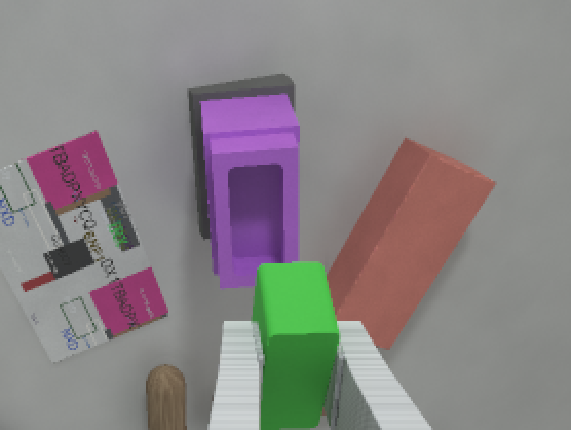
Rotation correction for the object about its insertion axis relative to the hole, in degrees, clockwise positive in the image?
-5
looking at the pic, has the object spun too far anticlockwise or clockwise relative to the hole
clockwise
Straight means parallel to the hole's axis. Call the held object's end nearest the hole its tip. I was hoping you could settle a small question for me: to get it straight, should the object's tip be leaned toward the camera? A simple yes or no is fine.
No
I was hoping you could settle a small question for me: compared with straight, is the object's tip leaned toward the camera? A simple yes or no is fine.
Yes
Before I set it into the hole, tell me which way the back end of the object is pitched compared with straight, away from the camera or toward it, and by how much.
Away from the camera by 14°
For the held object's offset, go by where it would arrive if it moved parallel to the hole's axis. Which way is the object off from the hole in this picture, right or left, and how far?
Right, 2.0 mm
